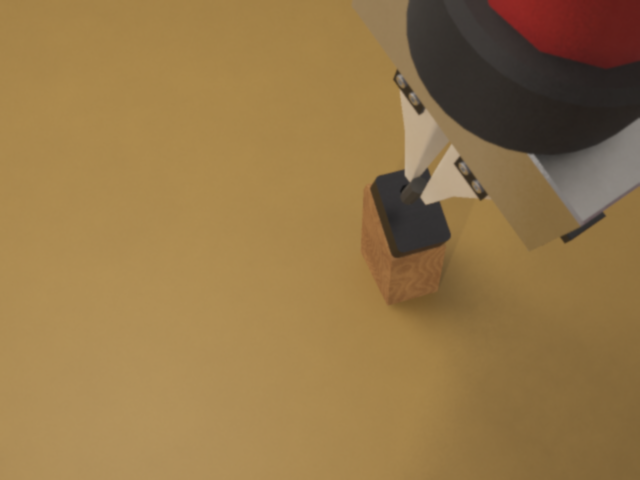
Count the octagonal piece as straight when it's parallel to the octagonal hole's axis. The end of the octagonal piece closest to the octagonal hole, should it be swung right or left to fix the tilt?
It should be swung left.

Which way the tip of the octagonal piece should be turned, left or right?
It should be turned to the left.

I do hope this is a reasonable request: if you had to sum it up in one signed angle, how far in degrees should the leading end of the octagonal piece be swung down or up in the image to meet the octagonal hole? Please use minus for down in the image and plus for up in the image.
-6°

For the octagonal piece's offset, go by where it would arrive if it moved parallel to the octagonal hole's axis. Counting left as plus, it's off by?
5.1 mm

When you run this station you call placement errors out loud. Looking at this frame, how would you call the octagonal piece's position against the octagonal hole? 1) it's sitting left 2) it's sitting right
1

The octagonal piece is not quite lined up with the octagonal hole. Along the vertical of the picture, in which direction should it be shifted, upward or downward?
Upward
